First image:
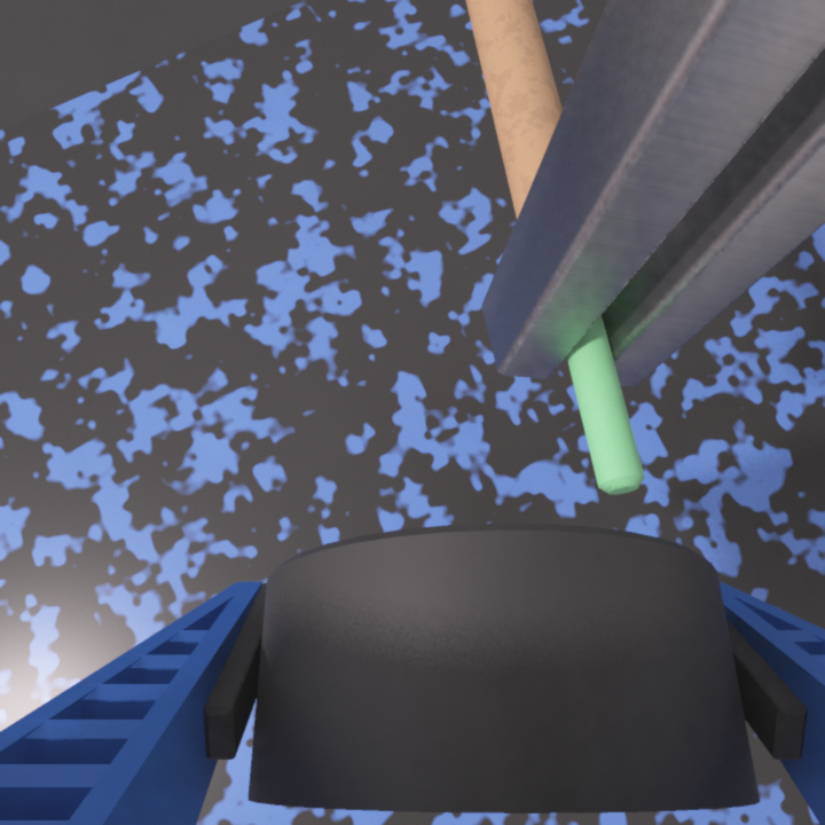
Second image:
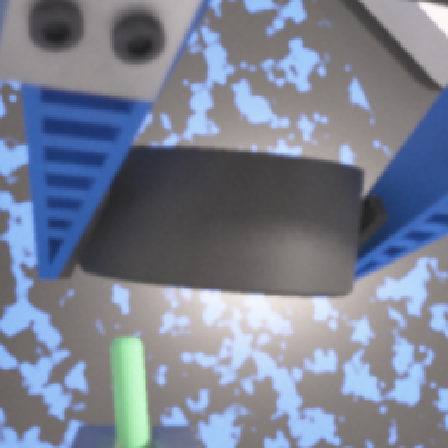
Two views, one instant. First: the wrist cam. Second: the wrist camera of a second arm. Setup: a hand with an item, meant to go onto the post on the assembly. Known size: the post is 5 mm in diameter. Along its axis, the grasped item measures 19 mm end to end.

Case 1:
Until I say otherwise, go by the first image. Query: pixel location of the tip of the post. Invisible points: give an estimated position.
[623, 490]
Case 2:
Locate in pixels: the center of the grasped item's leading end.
[485, 584]
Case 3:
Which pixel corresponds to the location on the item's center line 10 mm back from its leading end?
[490, 687]
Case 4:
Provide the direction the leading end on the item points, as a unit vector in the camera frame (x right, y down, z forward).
[0.00, -0.90, 0.43]
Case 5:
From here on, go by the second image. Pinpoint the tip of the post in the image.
[125, 338]
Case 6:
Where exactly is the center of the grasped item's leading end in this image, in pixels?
[212, 281]
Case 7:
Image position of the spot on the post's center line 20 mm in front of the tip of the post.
[115, 211]
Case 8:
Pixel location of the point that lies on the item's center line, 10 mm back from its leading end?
[217, 221]
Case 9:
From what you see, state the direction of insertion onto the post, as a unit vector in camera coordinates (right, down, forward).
[0.08, 1.00, 0.02]
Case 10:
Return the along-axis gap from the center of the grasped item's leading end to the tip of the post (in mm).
8
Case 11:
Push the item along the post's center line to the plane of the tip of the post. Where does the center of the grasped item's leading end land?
[215, 326]
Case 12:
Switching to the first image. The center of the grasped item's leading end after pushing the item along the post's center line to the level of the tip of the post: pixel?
[473, 513]
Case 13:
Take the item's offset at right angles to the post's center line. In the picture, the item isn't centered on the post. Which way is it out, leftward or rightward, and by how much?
Leftward, 16 mm
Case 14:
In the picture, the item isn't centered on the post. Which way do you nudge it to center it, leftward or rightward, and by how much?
Rightward, 16 mm
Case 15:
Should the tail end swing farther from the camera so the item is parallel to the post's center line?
Yes
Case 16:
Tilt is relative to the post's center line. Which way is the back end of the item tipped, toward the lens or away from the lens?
Toward the lens
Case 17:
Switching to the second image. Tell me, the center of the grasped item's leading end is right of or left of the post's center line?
Right
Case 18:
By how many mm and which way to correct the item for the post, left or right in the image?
15 mm left
